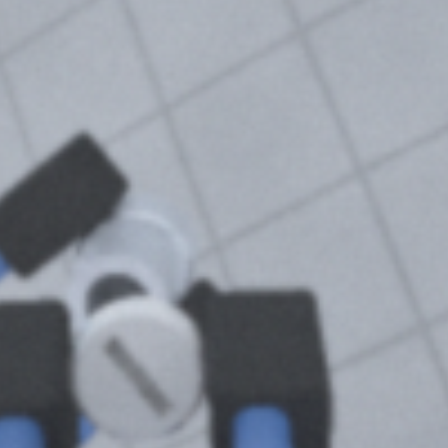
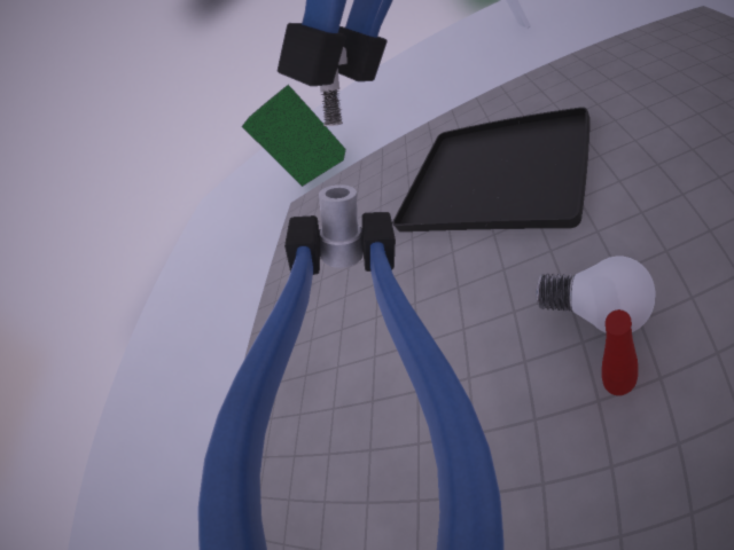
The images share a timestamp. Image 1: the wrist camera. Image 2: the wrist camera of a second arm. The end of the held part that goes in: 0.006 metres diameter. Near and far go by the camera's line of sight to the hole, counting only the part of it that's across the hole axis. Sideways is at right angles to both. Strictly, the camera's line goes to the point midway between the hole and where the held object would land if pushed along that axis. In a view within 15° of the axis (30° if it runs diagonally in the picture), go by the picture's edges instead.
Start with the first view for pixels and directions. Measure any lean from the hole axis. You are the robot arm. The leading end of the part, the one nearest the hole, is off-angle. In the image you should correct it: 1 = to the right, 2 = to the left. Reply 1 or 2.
1

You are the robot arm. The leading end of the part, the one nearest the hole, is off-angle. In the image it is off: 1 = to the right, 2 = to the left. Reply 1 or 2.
2

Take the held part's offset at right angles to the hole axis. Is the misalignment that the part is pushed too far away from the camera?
No

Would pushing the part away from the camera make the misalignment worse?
No

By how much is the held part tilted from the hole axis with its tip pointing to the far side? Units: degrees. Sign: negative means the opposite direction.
+9

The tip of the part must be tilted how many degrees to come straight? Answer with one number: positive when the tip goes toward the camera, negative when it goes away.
+9°

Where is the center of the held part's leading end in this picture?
(144, 323)

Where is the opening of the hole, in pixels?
(117, 304)

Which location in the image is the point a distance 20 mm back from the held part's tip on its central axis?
(139, 368)

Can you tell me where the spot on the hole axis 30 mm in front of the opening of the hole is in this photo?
(75, 402)

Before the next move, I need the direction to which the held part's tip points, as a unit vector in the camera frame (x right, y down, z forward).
[-0.03, -0.33, 0.94]

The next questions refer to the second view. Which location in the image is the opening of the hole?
(337, 192)

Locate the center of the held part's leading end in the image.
(333, 124)

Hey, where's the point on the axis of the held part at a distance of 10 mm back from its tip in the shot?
(330, 92)

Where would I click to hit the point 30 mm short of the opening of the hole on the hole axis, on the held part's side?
(331, 96)

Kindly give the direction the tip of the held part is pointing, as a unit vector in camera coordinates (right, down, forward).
[0.08, 0.86, 0.51]

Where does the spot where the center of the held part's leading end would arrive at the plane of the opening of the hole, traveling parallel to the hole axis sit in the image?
(337, 183)

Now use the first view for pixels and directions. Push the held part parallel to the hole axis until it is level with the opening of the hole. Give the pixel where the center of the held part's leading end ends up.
(164, 267)
